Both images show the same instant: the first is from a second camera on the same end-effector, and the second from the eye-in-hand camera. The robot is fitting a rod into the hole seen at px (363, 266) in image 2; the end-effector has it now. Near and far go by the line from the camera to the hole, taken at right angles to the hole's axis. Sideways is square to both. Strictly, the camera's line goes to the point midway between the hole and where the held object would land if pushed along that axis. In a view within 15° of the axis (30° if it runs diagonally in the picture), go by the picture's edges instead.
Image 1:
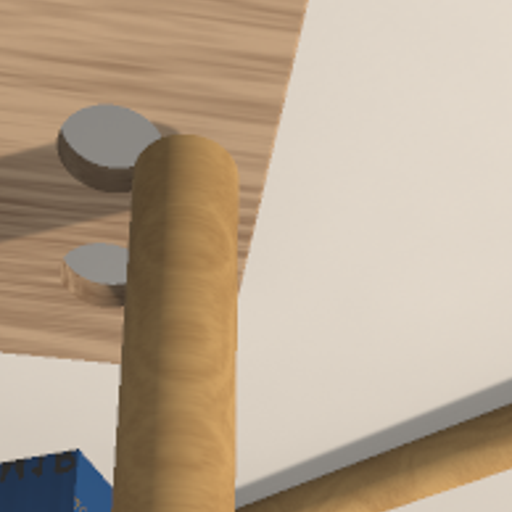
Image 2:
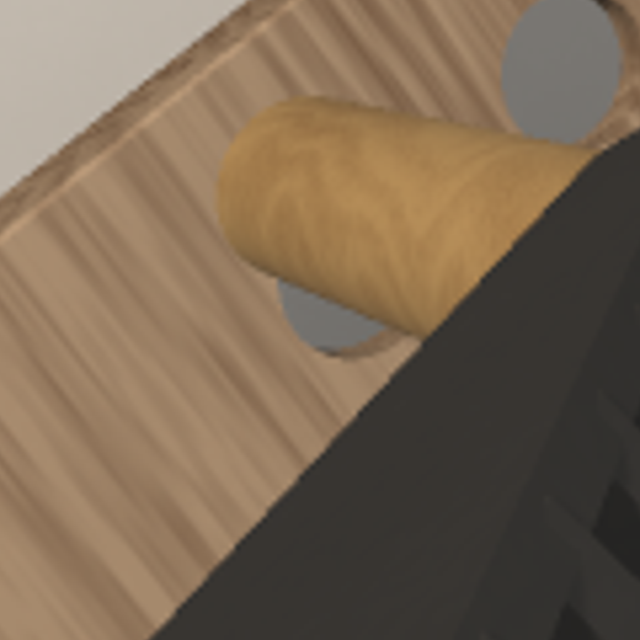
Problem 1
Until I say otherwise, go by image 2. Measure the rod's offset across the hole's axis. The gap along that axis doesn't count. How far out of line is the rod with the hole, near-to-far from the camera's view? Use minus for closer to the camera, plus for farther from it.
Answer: -7.2 mm
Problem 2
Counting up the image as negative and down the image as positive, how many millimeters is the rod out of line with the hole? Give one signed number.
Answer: -3.3 mm
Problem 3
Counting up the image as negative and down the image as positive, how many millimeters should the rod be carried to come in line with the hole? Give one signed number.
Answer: +3.3 mm
